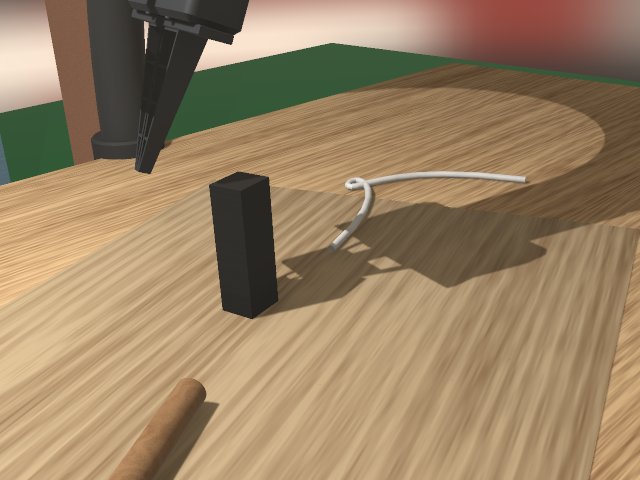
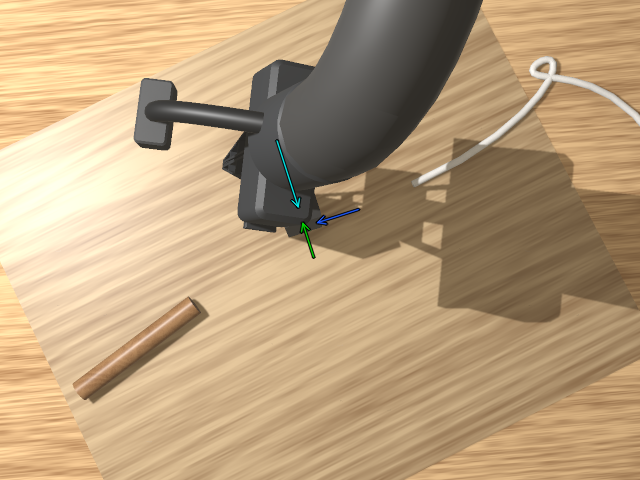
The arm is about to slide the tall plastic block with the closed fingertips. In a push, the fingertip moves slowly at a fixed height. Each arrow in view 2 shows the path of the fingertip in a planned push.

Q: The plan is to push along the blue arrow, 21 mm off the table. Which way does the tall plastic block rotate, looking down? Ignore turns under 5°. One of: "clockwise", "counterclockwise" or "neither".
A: clockwise

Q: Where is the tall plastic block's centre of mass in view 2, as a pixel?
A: [299, 212]
